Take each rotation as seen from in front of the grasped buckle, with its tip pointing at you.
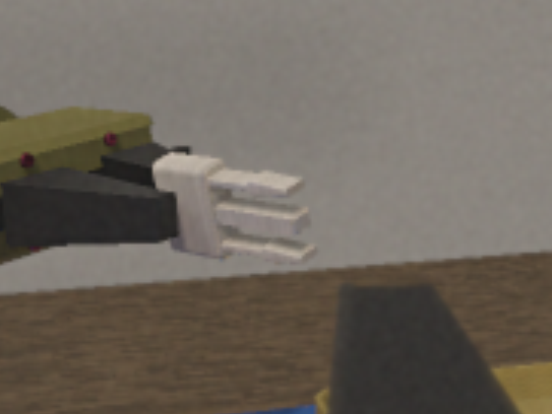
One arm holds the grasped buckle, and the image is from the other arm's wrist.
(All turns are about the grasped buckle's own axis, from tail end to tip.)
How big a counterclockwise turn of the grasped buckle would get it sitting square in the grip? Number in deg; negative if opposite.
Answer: -11
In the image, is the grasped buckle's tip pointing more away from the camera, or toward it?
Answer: Toward
